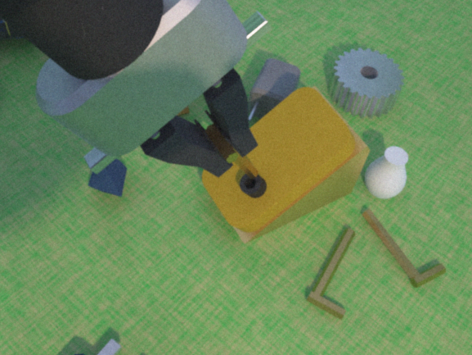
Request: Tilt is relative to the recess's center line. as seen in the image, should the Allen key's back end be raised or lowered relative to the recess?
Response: it should be lowered.
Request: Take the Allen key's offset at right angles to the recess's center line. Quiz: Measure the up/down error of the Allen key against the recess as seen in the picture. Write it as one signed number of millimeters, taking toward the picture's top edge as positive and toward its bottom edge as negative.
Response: +5.0 mm
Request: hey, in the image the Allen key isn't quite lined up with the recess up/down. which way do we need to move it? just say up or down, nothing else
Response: down
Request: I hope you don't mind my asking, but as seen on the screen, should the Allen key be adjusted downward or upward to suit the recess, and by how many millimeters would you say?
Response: Downward, 5.0 mm
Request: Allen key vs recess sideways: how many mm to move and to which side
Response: 2.5 mm, left
